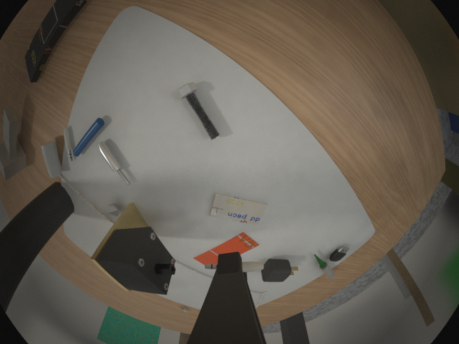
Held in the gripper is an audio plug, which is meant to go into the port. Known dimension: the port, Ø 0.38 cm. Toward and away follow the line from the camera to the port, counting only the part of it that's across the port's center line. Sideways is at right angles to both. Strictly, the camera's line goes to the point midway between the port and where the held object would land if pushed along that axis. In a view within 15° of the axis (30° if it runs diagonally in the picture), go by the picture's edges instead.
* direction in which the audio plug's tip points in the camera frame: [-1.00, 0.01, 0.01]
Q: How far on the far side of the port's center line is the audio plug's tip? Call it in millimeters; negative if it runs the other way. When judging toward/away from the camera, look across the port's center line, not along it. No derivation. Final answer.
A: -1.8
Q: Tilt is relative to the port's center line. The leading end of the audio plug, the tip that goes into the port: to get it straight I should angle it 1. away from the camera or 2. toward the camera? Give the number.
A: 1
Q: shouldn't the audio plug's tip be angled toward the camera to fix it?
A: no
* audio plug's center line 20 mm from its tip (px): [234, 267]
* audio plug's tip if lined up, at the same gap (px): [206, 268]
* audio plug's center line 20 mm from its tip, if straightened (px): [234, 263]
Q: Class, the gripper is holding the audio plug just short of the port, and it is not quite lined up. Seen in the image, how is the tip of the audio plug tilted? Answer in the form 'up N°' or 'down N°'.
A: up 8°
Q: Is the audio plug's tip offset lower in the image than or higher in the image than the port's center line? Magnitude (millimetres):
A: higher, 1.2 mm
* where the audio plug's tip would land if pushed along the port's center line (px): [171, 267]
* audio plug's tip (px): [205, 266]
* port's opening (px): [172, 269]
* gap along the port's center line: 26.4 mm
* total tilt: 13 degrees
